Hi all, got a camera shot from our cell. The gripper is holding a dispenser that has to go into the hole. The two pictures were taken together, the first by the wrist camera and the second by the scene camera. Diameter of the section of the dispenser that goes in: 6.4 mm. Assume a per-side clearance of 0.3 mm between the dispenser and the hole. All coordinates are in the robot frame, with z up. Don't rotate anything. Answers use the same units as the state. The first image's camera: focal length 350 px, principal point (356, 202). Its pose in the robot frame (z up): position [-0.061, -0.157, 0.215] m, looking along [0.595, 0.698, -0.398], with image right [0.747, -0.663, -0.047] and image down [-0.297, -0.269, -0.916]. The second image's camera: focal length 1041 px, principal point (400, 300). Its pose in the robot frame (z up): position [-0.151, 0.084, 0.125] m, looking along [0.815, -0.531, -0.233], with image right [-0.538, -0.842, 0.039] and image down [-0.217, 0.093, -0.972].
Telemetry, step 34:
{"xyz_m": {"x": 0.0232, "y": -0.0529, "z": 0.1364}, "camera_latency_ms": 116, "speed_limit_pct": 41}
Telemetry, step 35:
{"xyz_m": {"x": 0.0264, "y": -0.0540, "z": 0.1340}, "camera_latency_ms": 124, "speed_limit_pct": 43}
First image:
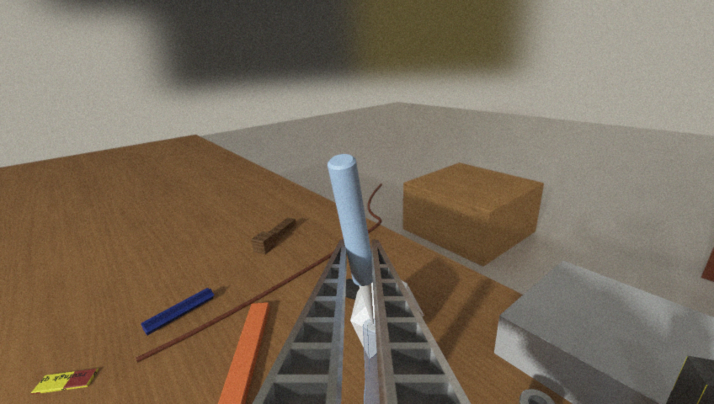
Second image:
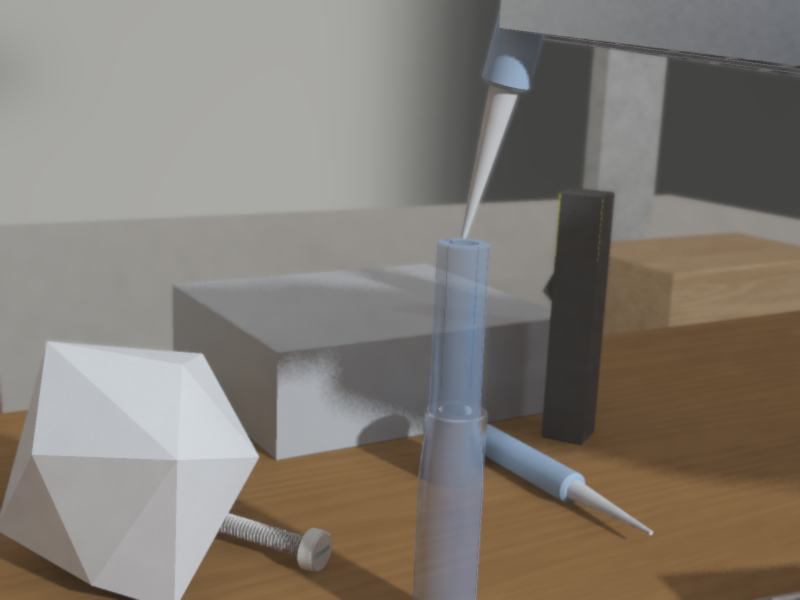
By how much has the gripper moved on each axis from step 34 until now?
{"x": 0.0032, "y": -0.0011, "z": -0.0024}
